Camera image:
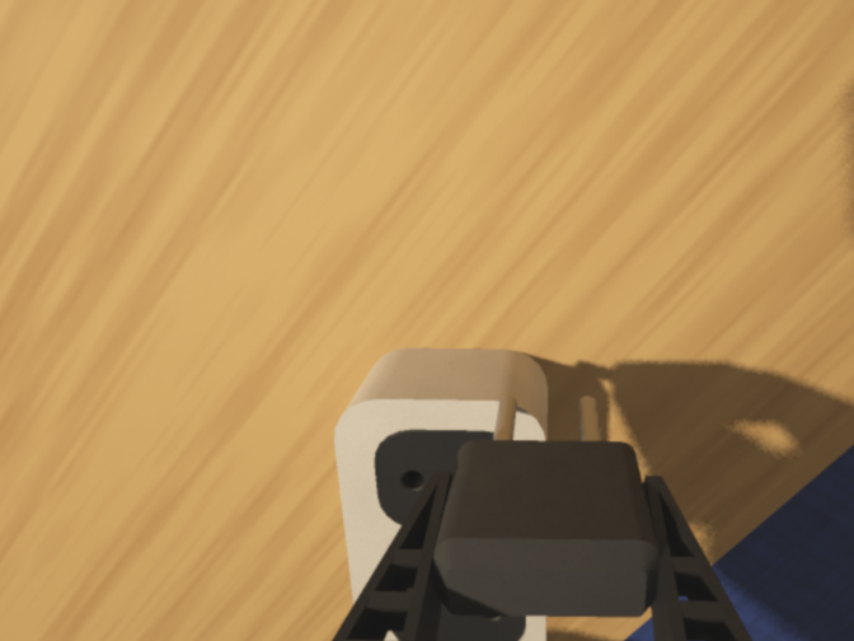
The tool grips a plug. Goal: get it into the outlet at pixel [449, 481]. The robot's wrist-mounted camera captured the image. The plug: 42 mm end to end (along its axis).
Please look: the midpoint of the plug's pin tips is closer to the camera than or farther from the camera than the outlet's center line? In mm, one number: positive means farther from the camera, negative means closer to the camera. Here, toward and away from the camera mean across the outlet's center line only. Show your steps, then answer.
Tip at [547, 402], outlet at [449, 481]
Gap along the axis ≈ 0.3 mm
Pushed straight in, it lands at [547, 401]
Its miss has a component of 93.7 px closer to the camera
Scale that way ≈ 3.44 px/mm
Offset = 93.7 / 3.44 = 27.2 mm
Answer: -27.2
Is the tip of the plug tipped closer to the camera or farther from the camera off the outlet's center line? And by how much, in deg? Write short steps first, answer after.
If it were straight, the plug would be seen about 38° from end-on
It's seen about 39° from end-on
Its rear end leans 39 - 38 = 1° farther from the camera, so its tip points closer to the camera
Answer: closer, 1°
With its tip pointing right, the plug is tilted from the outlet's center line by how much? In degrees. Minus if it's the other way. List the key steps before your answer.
Tip at [547, 402]
30 mm back along its center line: [546, 520]
If it were straight, that would be at [545, 518]
The difference has a component of 1.8 px right
At about 5.69 px/mm, that's 1.8 / 5.69 = 0.3 mm
Its rear end leans asin(0.3 / 30) = 1° that way, so its tip points left
Answer: -1
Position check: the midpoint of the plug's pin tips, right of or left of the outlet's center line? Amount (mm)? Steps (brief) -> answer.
Tip at [547, 402], outlet at [449, 481]
Gap along the axis ≈ 0.3 mm
Pushed straight in, it lands at [547, 401]
Its miss has a component of 83.8 px right
Scale that way ≈ 4.04 px/mm
Offset = 83.8 / 4.04 = 20.7 mm
Answer: right, 20.7 mm
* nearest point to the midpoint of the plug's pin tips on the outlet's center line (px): [449, 482]
